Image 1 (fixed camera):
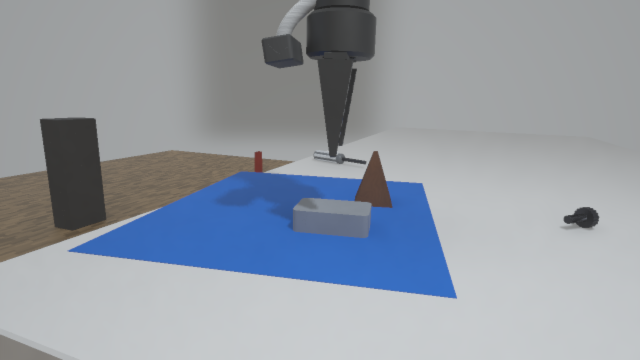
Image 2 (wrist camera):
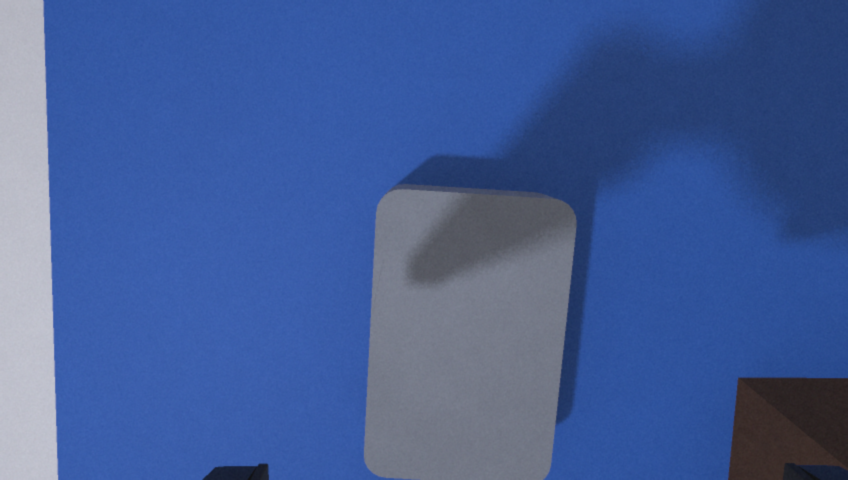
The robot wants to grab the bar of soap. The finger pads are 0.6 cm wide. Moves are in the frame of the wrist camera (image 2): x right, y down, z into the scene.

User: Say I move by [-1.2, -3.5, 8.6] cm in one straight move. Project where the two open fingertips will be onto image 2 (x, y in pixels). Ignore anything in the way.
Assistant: [305, 253] and [568, 252]

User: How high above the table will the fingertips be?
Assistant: -0.6 cm

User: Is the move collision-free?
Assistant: No.
